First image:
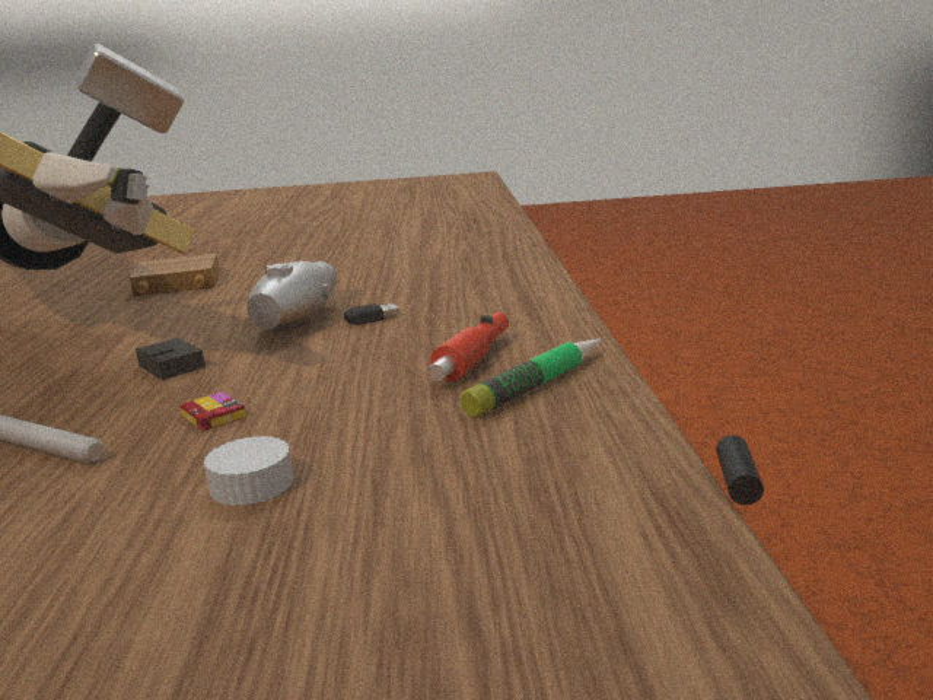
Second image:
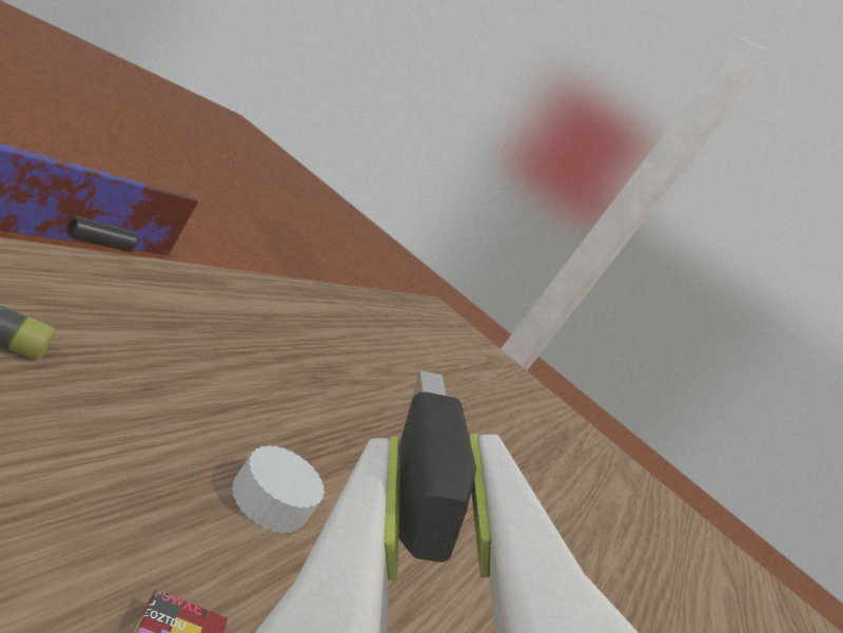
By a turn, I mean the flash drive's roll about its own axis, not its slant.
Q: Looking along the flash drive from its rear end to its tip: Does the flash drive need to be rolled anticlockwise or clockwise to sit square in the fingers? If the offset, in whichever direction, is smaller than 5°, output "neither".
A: Anticlockwise
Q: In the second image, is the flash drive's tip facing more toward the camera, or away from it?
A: Away
